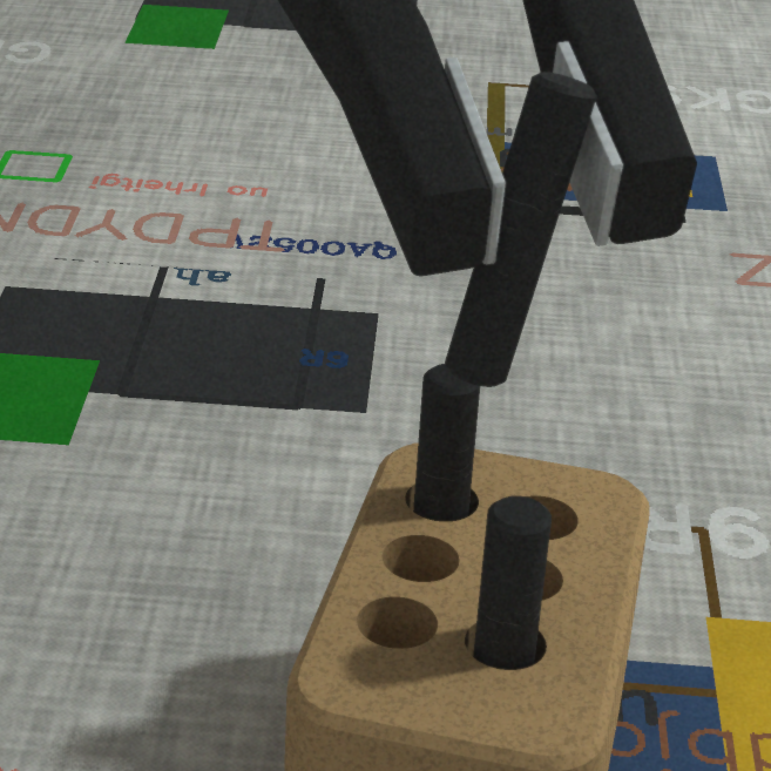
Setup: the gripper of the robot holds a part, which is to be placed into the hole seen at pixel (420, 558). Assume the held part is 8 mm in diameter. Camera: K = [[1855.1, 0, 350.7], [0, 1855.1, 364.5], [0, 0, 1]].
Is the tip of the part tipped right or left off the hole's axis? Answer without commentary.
Left
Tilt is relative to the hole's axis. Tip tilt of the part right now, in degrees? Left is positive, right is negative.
+12°
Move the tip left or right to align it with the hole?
Left
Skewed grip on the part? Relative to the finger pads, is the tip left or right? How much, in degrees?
20° left
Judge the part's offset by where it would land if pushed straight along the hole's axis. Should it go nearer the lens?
No
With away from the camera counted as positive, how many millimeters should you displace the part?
7.0 mm
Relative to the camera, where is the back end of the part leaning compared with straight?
Away from the camera
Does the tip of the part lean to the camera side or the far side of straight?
It leans to the camera side, by 11°.
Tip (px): [474, 375]
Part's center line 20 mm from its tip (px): [520, 226]
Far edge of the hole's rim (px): [422, 535]
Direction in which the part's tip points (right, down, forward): [-0.26, 0.90, 0.35]
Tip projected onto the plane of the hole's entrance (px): [454, 593]
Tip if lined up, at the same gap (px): [437, 343]
